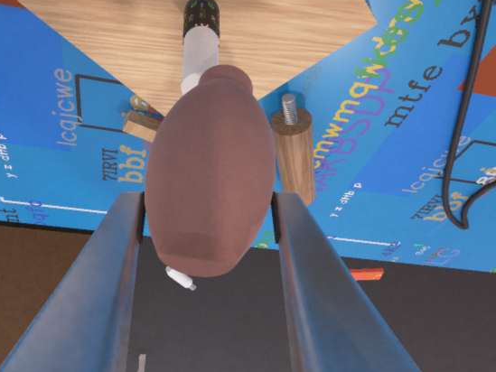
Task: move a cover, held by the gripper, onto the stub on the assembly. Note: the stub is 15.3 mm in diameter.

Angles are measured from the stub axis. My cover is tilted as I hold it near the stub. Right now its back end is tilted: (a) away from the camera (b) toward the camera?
b

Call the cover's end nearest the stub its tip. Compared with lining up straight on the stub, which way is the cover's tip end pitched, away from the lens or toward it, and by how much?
Away from the lens, 4°

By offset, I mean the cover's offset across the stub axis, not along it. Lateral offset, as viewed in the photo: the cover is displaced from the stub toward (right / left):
Right

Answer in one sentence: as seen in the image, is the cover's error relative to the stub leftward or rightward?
Its error is rightward.

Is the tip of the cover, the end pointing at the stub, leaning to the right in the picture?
Yes

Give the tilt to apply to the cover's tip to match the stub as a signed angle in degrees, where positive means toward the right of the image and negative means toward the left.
-7°

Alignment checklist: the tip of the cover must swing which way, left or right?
left

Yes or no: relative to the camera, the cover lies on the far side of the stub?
No

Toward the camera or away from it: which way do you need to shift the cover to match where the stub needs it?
Away

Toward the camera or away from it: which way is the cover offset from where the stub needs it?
Toward
